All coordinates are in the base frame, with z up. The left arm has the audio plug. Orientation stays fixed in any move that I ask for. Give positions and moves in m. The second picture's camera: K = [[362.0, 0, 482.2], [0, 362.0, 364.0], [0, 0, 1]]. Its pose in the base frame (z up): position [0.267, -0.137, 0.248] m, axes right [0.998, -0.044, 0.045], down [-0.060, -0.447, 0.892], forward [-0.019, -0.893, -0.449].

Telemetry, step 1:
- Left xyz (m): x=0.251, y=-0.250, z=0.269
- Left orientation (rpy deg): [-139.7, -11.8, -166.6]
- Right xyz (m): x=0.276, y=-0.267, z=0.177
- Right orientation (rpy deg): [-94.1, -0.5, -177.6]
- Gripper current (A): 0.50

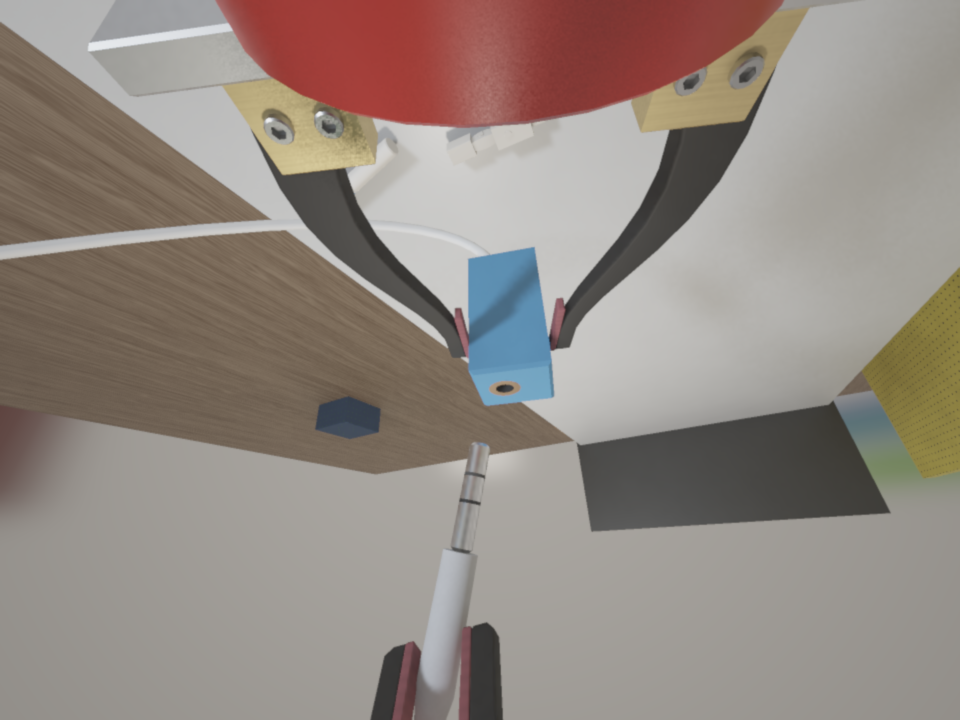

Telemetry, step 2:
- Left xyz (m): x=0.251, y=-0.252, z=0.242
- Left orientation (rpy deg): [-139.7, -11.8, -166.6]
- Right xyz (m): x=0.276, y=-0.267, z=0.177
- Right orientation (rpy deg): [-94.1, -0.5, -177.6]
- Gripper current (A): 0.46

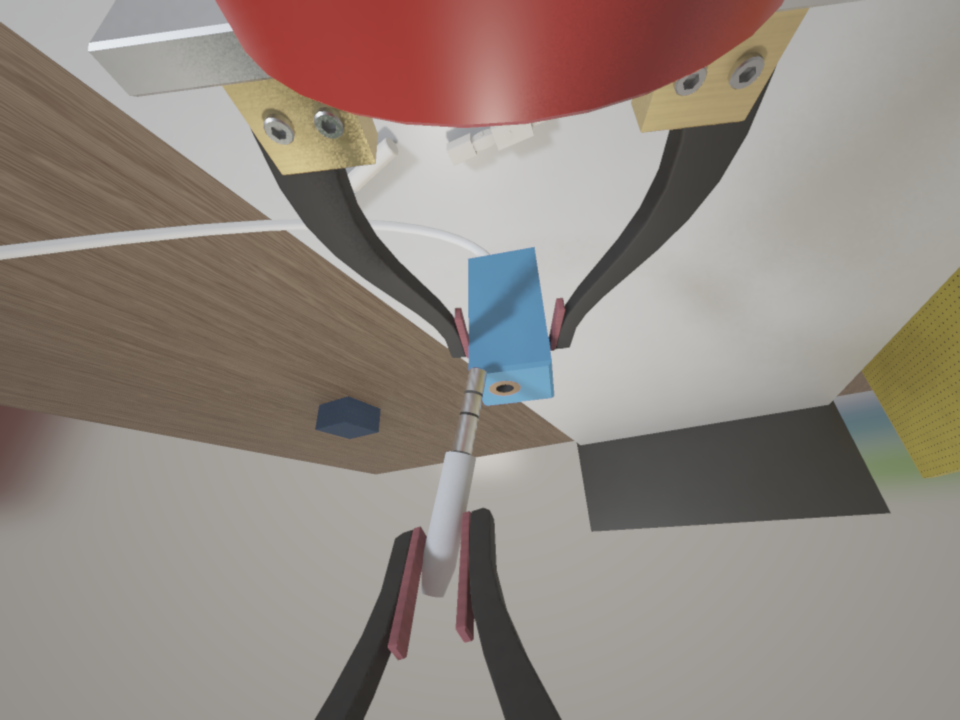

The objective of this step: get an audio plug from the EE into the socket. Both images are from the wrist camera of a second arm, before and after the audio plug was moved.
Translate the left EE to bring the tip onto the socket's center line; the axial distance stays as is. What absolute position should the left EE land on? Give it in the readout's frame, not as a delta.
x=0.260, y=-0.270, z=0.244

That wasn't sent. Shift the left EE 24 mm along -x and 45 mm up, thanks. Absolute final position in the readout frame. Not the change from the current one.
x=0.227, y=-0.252, z=0.287

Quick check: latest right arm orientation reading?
[-94.1, -0.5, -177.6]
